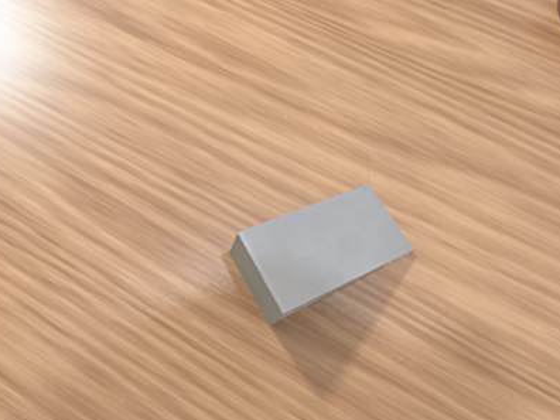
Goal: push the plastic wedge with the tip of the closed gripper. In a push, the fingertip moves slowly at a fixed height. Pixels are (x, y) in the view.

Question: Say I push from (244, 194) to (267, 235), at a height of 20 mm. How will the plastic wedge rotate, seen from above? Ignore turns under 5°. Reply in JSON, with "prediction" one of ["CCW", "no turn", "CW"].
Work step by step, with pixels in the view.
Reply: In the view, it goes mostly down.
The center of mass is at (306, 255). Projected to the push's height, it's at (311, 250).
The push's line passes left of the center of mass.
Pushing down, left of the center of mass, turns it counterclockwise.
Answer: {"prediction": "CCW"}
